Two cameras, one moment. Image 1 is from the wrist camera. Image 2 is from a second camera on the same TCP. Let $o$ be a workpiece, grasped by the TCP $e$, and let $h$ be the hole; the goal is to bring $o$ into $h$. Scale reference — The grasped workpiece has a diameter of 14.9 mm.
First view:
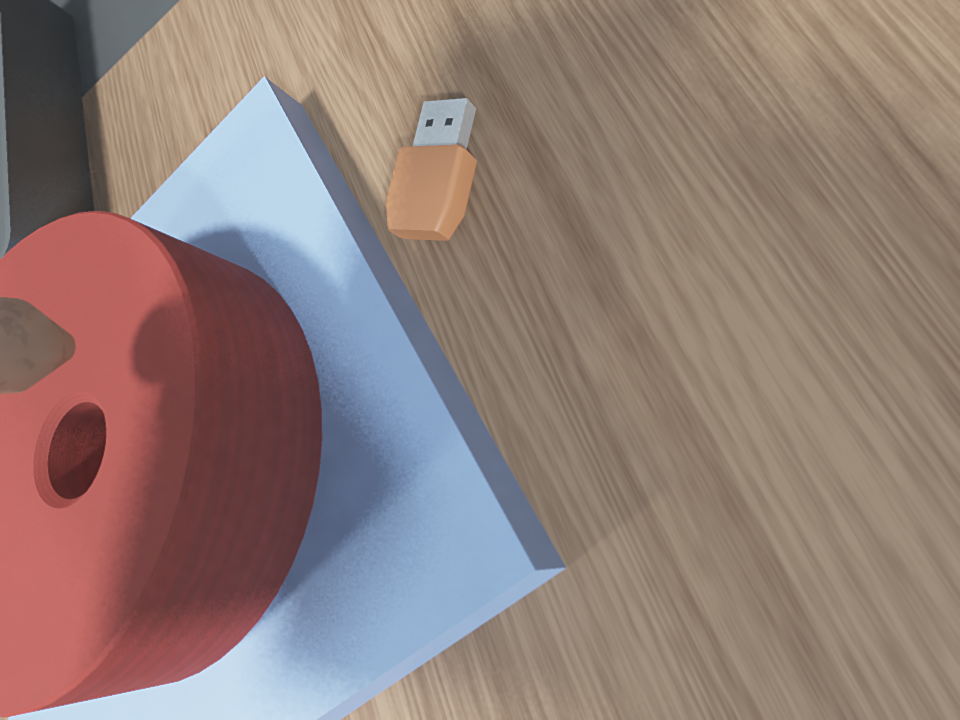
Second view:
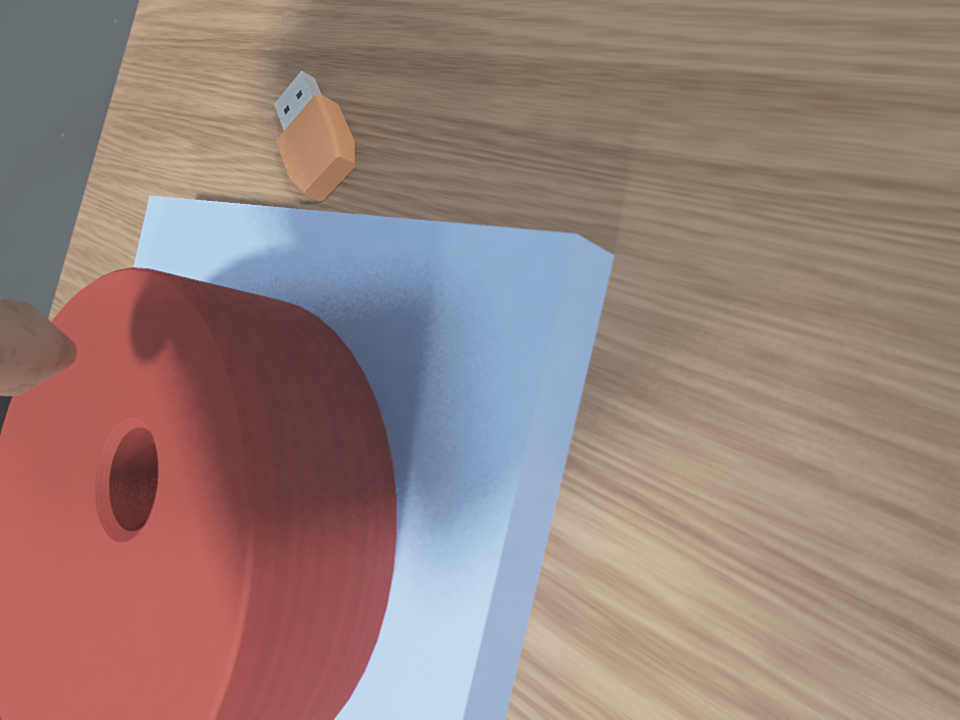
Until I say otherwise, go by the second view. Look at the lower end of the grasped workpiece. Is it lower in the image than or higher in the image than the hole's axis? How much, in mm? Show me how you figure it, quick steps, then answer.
Tip at (66, 353), hole at (125, 478)
Gap along the axis ≈ 12.0 mm
Pushed straight in, it lands at (136, 362)
Its miss has a component of 117.1 px toward the top of the picture
Scale that way ≈ 5.62 px/mm
Offset = 117.1 / 5.62 = 20.8 mm
So: 20.8 mm higher

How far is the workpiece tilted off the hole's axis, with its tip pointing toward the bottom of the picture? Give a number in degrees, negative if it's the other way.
-3

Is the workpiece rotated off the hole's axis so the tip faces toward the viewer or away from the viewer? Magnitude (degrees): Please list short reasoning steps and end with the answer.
If it were straight, the workpiece would be seen about 68° from end-on
It's seen about 52° from end-on
Its back end leans 68 - 52 = 16° toward the viewer, so its tip points away from the viewer
So: 16° away

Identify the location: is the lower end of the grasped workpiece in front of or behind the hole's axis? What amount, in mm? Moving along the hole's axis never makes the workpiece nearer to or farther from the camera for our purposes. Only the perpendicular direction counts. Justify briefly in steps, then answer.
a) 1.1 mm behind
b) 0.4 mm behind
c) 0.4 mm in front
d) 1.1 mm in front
The second view: tip at (66, 353), hole at (125, 478)
The first view: tip at (64, 346), hole at (68, 448)
Let g be the gap along the axis, d the offset away from the second view's camera, and s the offset downward in the second view
s ≈ -20.8 mm
In the second view it looks 10.3 mm out along the axis: 0.89 g + 0.45 d + 0.04 s = 10.3
In the first view it looks -16.7 mm across the axis (down is positive): -0.64 d + 0.77 s = -16.7
Solving: g = 12.0 mm, d = 1.1 mm
So: a

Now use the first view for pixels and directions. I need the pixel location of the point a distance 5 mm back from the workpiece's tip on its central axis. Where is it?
(37, 346)

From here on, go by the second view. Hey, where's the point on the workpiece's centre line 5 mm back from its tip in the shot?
(38, 350)

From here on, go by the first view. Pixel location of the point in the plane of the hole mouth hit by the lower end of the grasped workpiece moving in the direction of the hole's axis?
(129, 362)
